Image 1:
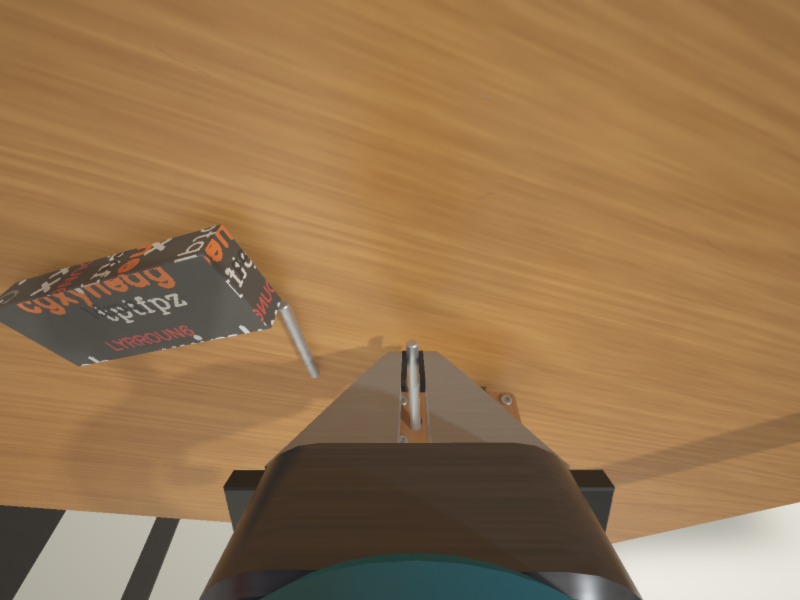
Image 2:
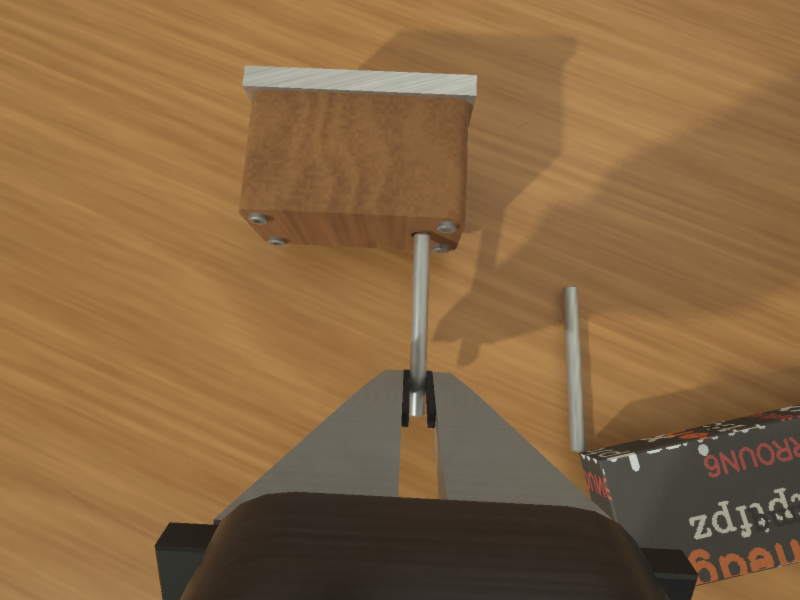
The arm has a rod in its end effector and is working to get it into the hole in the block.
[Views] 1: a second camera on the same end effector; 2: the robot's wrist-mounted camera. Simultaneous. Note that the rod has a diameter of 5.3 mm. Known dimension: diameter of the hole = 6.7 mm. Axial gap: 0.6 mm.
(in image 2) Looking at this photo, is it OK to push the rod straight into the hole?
Not yet. Tilt the rod's rear end 12° toward the viewer, pivoting on its tip. Move the rod 3.2 mm away from the viewer. Then guide it straight in.
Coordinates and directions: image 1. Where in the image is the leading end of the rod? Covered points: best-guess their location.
x=415, y=426
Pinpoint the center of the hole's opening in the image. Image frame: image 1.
x=415, y=421
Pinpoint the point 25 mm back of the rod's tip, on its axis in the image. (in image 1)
x=414, y=394
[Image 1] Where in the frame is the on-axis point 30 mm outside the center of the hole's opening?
x=415, y=392
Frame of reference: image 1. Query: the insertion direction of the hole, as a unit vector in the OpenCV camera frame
[0.04, 0.69, 0.72]
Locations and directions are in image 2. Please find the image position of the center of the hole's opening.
x=421, y=235
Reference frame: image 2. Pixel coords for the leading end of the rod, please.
x=422, y=233
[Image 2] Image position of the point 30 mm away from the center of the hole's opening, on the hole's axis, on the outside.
x=417, y=327
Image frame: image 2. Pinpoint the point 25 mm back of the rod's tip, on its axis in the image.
x=419, y=312
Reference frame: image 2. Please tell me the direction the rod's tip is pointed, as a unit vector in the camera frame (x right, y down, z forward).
[0.03, -1.00, -0.02]
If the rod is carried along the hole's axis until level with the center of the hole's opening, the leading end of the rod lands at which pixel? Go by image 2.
x=422, y=231
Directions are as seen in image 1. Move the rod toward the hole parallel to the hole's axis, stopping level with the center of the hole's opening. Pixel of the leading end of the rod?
x=415, y=427
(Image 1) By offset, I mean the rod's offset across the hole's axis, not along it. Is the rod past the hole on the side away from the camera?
No
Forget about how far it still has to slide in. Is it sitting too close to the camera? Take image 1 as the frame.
Yes
